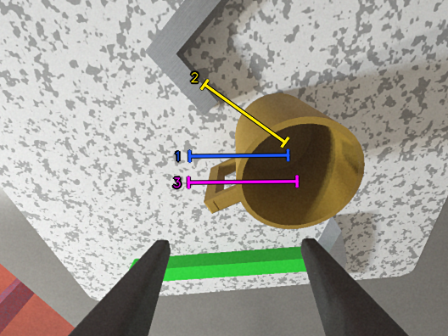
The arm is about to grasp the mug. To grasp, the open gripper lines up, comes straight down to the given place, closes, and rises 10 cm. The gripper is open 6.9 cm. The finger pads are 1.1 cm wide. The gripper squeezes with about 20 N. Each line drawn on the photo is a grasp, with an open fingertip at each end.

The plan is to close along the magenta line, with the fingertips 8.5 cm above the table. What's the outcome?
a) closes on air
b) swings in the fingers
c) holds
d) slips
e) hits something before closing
c
